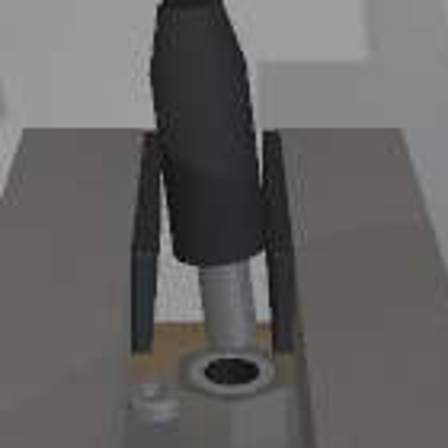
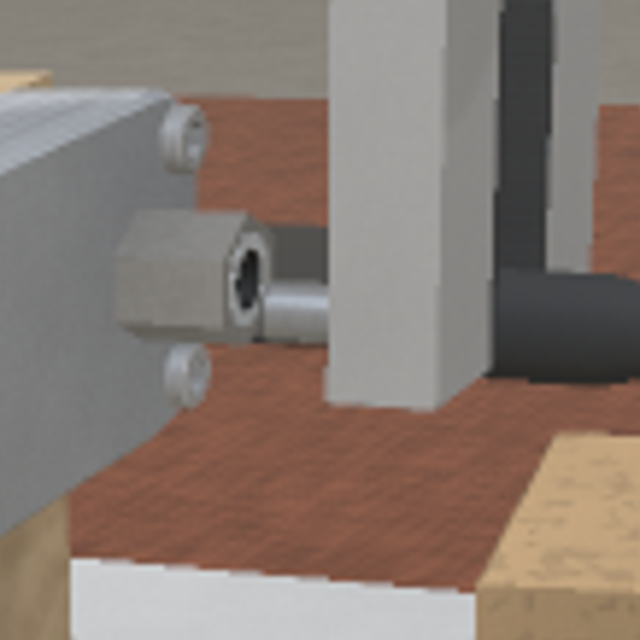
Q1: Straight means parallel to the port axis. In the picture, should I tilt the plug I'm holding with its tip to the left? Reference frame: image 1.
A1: Yes
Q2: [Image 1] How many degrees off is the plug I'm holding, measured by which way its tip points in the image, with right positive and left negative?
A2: 7°
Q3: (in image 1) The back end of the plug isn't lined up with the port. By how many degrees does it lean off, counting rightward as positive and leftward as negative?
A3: -7°
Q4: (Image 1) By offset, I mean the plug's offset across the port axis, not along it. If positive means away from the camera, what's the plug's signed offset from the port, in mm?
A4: +2.8 mm
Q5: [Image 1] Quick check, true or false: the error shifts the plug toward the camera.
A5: False
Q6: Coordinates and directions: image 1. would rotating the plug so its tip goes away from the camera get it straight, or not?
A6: yes
